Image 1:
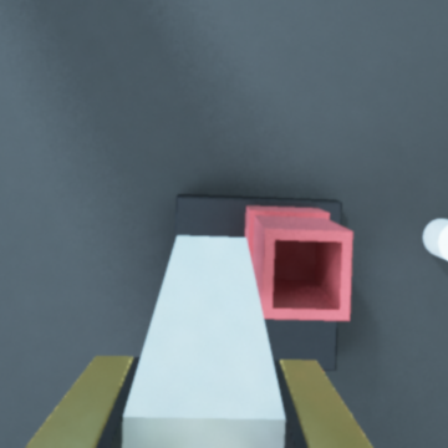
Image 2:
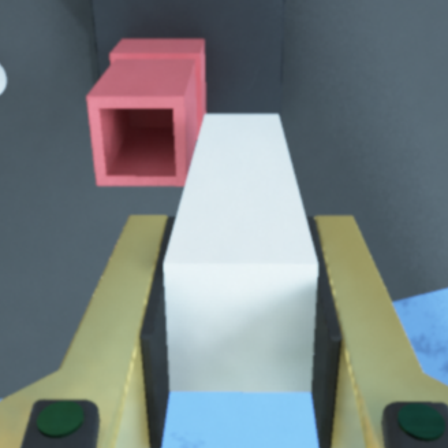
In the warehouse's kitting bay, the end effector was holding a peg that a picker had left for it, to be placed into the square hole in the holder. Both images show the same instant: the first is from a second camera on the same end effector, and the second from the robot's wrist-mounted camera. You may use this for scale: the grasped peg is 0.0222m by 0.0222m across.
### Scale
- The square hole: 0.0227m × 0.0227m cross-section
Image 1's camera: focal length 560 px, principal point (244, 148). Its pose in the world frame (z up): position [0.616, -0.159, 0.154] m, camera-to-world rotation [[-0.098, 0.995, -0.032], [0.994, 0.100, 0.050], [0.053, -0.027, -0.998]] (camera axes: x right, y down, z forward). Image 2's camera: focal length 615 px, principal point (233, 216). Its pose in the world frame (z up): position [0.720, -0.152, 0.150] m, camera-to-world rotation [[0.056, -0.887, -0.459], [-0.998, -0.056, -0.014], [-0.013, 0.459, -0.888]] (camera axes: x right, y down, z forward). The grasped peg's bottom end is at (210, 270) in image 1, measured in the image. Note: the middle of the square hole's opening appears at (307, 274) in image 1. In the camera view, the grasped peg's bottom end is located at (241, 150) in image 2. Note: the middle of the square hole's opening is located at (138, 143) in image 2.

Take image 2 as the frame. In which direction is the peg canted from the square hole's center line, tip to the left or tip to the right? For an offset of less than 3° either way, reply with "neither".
neither
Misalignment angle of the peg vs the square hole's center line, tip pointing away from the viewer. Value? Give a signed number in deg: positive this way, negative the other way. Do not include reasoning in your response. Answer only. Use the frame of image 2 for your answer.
6
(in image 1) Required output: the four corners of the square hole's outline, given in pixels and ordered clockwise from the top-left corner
(274, 239), (342, 241), (339, 310), (272, 308)
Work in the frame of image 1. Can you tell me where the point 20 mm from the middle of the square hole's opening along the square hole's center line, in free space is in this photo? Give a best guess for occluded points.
(318, 288)
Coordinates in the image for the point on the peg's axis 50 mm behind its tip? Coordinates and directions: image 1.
(208, 333)
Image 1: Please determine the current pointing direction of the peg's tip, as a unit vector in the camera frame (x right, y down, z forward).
[-0.05, -0.08, 1.00]
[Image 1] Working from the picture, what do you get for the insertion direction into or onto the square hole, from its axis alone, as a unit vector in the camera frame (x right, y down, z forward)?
[-0.05, 0.03, 1.00]
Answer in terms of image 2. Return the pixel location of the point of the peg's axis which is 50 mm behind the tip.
(241, 206)
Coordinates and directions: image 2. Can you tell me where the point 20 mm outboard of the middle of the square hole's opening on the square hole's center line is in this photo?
(128, 168)
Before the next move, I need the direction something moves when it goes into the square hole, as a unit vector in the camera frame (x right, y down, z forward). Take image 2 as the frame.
[0.01, -0.46, 0.89]
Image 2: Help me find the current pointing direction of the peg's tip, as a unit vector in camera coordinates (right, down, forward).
[0.01, -0.36, 0.93]
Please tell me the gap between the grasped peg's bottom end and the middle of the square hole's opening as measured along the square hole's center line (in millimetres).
3 mm
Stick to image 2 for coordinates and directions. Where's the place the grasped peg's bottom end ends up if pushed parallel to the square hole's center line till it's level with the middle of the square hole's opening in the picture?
(241, 146)
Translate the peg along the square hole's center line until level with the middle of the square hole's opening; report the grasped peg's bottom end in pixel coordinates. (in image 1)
(210, 268)
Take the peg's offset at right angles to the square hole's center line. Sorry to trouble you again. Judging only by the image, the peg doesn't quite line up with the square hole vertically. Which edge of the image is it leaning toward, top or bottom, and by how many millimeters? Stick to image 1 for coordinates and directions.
Top, 2 mm
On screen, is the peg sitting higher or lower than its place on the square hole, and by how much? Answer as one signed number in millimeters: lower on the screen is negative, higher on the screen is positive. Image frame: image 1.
+2 mm
